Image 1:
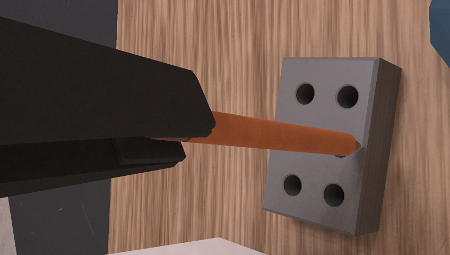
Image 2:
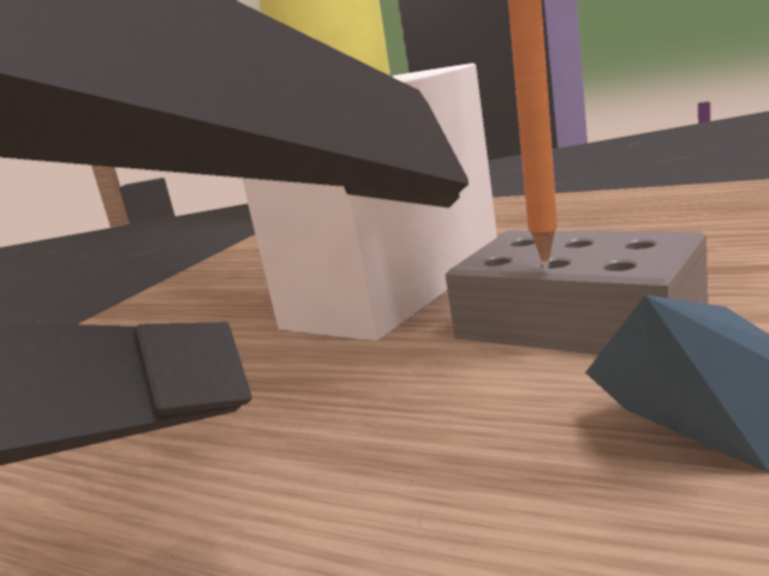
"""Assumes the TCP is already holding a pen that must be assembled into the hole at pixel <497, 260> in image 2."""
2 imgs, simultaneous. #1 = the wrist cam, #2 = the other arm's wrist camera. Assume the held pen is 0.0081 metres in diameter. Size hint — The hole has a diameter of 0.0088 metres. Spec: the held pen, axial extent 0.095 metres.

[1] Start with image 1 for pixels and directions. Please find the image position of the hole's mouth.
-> [333, 195]

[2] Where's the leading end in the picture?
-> [361, 146]

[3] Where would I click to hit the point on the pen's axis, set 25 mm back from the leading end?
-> [325, 141]

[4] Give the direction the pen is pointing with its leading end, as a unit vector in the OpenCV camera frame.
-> [0.69, 0.09, 0.72]

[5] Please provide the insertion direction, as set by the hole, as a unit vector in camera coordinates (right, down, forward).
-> [0.66, 0.08, 0.75]

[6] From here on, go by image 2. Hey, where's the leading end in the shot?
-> [546, 270]

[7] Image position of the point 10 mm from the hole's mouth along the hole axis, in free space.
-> [493, 230]

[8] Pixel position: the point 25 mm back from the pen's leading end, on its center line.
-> [539, 183]

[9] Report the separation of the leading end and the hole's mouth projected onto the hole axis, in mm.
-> 1.2

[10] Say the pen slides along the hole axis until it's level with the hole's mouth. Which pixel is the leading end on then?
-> [546, 273]

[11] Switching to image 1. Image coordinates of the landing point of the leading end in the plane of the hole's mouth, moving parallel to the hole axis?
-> [363, 146]

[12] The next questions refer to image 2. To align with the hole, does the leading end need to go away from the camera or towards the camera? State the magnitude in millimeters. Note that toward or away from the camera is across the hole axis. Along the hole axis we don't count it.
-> 17.5 mm away

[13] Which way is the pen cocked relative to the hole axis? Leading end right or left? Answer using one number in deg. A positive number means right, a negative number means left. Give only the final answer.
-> -1

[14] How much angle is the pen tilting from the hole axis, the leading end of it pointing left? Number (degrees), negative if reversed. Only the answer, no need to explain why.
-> 1

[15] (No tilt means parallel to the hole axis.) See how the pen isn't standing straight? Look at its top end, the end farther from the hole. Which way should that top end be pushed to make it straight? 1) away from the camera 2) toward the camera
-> 2

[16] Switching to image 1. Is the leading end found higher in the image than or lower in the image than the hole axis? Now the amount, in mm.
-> 18.5 mm higher

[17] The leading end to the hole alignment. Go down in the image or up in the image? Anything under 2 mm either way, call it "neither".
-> Down

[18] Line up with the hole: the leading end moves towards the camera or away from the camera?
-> Away

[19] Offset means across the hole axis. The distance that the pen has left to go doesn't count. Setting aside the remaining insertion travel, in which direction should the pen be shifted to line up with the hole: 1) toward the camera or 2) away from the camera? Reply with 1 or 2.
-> 2

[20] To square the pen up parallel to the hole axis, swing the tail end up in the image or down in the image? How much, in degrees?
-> 1 deg down
